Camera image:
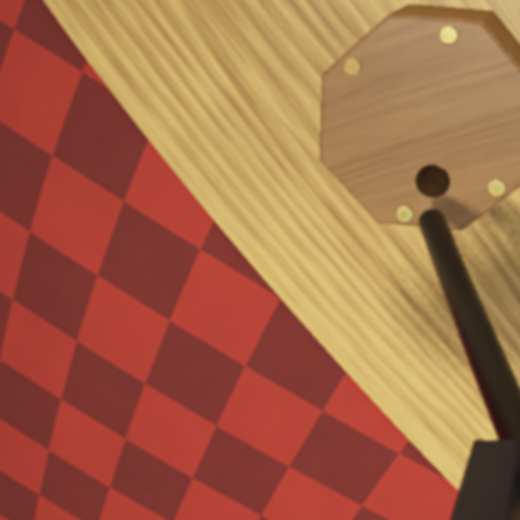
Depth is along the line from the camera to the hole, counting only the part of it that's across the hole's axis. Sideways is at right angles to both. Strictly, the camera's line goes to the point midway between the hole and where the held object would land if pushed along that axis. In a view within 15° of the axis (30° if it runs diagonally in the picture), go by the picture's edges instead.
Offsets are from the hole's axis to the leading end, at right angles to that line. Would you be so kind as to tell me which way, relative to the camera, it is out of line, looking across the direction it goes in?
Away from the camera

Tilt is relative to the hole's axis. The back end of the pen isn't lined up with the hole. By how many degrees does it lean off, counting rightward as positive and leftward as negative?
+18°
